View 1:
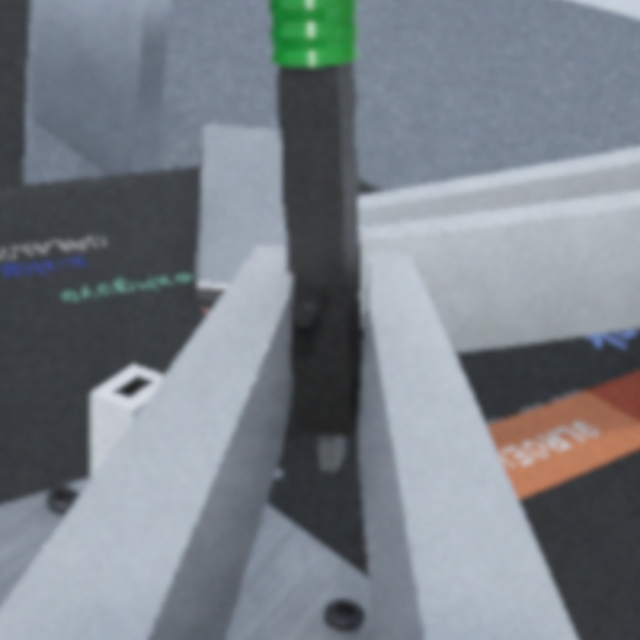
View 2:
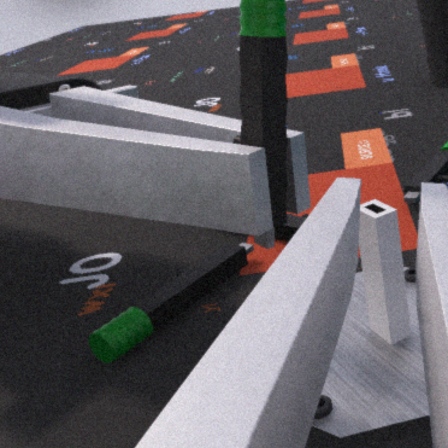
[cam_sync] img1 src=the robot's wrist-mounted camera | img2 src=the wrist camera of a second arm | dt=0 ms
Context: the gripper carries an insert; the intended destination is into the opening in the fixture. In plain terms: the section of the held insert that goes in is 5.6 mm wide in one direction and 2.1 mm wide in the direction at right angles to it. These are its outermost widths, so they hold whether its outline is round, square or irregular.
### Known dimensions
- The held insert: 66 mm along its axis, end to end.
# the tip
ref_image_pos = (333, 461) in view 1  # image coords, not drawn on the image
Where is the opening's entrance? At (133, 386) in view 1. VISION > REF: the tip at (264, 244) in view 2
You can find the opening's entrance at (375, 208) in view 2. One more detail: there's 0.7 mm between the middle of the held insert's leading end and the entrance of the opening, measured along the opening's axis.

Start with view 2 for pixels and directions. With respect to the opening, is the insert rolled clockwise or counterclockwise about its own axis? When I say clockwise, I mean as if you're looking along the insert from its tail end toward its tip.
Counterclockwise
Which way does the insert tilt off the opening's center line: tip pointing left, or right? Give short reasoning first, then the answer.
Tip at (264, 244)
50 mm back along its center line: (263, 41)
If it were straight, that would be at (228, 44)
The difference has a component of 33.9 px right
At about 4.43 px/mm, that's 33.9 / 4.43 = 7.7 mm
Its tail end leans asin(7.7 / 50) = 9° that way, so its tip points left
=> Left
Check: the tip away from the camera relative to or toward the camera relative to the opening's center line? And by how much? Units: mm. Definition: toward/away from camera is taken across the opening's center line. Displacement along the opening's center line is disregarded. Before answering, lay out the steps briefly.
View 2: tip at (264, 244), opening at (375, 208)
View 1: tip at (333, 461), opening at (133, 386)
Let g be the gap along the axis, d the offset away from view 2's camera, and s the offset to the right in view 2
s ≈ -29.5 mm
In view 2 it looks -5.3 mm out along the axis: 0.92 g + 0.4 d + 0.04 s = -5.3
In view 1 it looks 25.6 mm across the axis (right is positive): -0.86 d - 0.52 s = 25.6
Solving: g = 0.7 mm, d = -11.9 mm
=> 11.9 mm toward
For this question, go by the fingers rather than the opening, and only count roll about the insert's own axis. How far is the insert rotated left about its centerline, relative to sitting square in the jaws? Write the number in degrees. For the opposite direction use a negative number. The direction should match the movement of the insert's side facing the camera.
11
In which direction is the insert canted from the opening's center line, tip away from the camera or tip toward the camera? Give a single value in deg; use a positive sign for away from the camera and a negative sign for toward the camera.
-4
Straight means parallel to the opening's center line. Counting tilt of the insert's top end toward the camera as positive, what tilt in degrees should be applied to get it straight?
4°
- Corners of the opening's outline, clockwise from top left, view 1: (112, 392), (137, 375), (154, 381), (129, 398)
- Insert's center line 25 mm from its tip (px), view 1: (325, 277)
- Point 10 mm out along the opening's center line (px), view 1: (136, 323)
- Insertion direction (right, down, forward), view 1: [-0.10, 0.96, 0.27]
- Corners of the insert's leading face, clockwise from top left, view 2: (254, 242), (261, 240), (274, 247), (267, 249)
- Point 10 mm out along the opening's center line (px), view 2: (370, 173)
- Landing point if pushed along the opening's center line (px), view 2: (264, 247)
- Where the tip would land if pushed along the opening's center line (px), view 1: (332, 465)
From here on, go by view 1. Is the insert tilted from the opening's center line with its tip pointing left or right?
Right
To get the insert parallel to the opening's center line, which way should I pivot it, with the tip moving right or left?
Left
